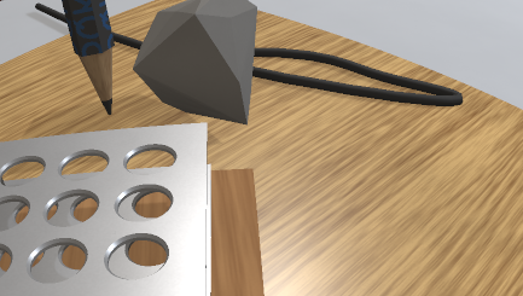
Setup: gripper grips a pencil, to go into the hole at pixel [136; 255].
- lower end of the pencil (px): (110, 114)
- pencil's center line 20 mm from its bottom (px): (89, 29)
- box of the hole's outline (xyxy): [107, 235, 165, 277]
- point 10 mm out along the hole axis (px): (129, 225)
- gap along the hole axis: 36.5 mm
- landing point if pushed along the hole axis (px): (135, 235)
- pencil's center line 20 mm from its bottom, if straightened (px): (93, 31)
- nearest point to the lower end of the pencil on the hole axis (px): (109, 131)
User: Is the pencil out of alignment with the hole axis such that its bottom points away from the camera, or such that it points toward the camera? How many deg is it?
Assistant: toward, 6.0°
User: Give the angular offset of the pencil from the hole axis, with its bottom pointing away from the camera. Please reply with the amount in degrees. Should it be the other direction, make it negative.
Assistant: -6.0
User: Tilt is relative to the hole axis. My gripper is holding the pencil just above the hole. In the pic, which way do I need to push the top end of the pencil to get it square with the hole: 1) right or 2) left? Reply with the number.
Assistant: 1
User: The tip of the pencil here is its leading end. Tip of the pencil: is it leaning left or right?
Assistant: Right.
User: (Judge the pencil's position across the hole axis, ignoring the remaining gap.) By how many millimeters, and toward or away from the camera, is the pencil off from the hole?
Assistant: 7.5 mm away from the camera.
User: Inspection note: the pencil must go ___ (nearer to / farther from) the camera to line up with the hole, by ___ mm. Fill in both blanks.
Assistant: Nearer to, 7.5 mm
